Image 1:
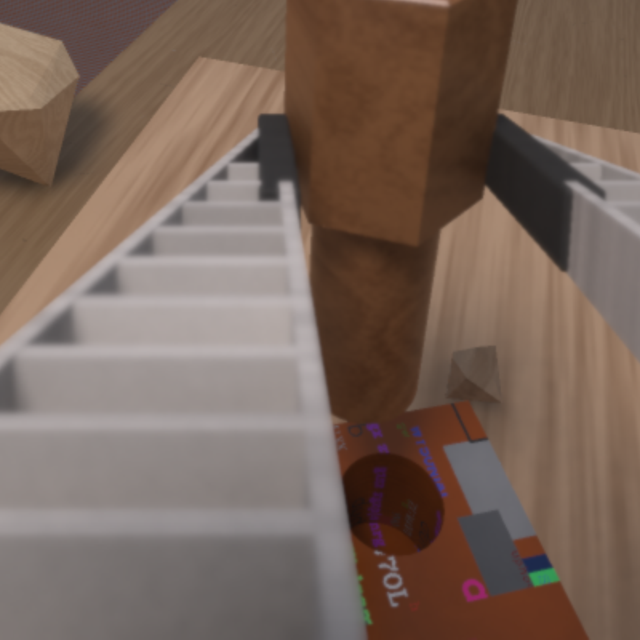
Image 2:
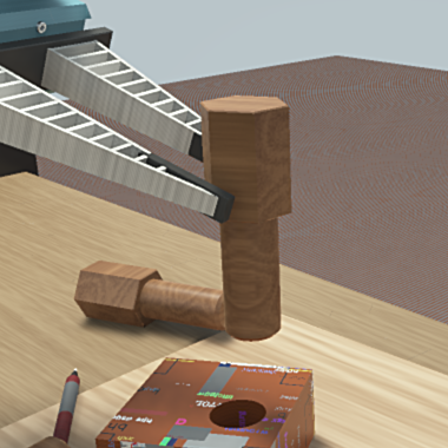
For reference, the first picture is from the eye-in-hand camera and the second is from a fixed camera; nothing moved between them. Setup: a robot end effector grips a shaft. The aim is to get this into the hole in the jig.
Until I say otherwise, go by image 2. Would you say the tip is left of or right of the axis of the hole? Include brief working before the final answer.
Tip at (253, 331), hole at (237, 413)
Gap along the axis ≈ 34.0 mm
Pushed straight in, it lands at (257, 405)
Its miss has a component of 20.5 px right
Scale that way ≈ 2.43 px/mm
Offset = 20.5 / 2.43 = 8.4 mm
Answer: Right

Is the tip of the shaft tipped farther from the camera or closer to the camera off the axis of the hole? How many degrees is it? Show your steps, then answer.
If it were straight, the shaft would be seen about 65° from end-on
It's seen about 66° from end-on
Its top leans 66 - 65 = 1° farther from the camera, so its tip points closer to the camera
Answer: 1° closer

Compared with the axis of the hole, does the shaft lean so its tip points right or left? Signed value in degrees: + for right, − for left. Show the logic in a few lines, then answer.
Tip at (253, 331)
50 mm back along its center line: (248, 214)
If it were straight, that would be at (246, 214)
The difference has a component of 2.1 px right
At about 2.6 px/mm, that's 2.1 / 2.6 = 0.8 mm
Its top leans asin(0.8 / 50) = 1° that way, so its tip points left
Answer: -1

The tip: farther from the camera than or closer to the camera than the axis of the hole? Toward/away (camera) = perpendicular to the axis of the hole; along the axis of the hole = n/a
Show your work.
Image 2: tip at (253, 331), hole at (237, 413)
Image 1: tip at (360, 381), hole at (390, 501)
Let g be the gap along the axis, d the offset away from image 2's camera, and s the offset to the right in image 2
s ≈ 8.4 mm
In image 2 it looks 32.1 mm out along the axis: 0.87 g + 0.5 d - 0.01 s = 32.1
In image 1 it looks 19.6 mm out along the axis: 0.54 g - 0.63 d + 0.55 s = 19.6
Solving: g = 33.9 mm, d = 5.3 mm
Answer: Farther
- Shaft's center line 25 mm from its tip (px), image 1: (368, 292)
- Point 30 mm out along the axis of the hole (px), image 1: (405, 413)
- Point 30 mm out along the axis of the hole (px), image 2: (233, 348)
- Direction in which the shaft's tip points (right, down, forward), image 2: [-0.01, 0.94, 0.34]
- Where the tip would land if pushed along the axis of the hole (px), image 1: (347, 482)
